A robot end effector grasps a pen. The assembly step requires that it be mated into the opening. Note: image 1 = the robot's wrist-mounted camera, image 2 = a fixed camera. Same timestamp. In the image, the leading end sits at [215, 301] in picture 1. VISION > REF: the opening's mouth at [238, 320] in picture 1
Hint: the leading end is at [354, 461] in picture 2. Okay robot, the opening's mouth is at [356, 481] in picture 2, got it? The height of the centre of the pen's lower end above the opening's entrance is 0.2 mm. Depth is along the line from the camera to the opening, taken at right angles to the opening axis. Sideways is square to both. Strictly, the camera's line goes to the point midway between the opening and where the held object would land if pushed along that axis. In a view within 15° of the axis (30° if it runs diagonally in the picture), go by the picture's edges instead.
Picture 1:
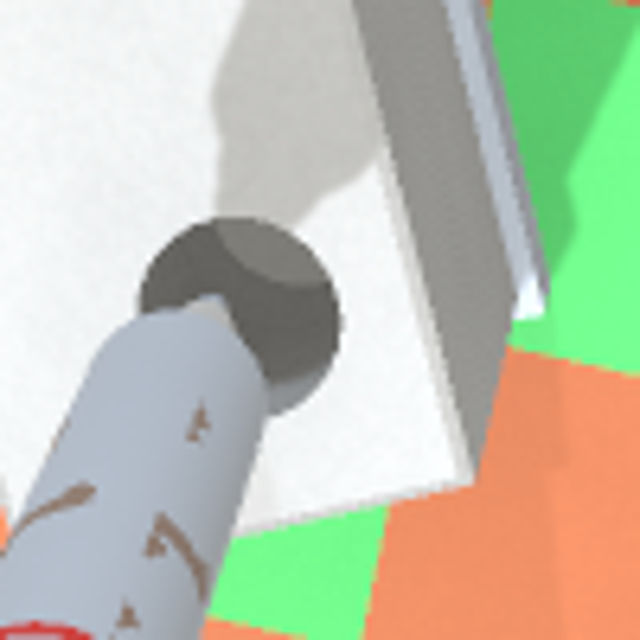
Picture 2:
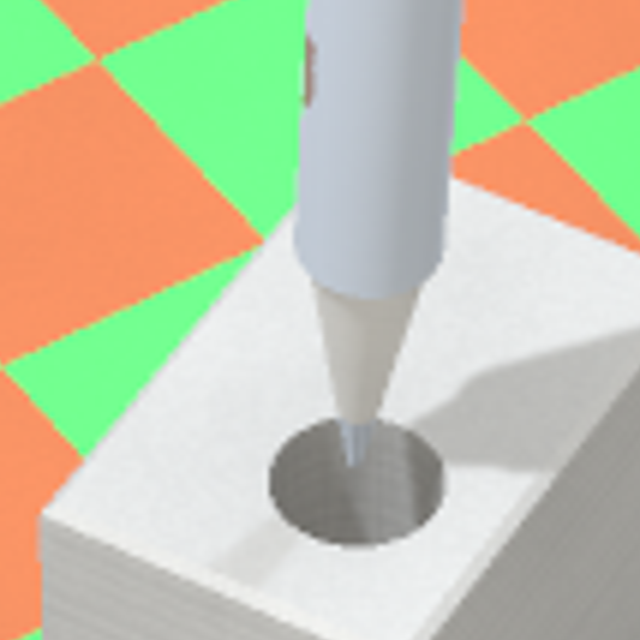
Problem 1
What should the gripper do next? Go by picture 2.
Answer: Shift the pen 1.8 mm closer to the camera. Then guide it straight in.
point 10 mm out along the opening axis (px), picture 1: [218, 364]
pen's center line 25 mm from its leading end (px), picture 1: [171, 415]
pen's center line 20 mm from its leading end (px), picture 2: [367, 267]
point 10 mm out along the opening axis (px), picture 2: [360, 384]
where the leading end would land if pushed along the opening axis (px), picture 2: [354, 462]
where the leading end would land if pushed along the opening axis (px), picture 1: [215, 300]
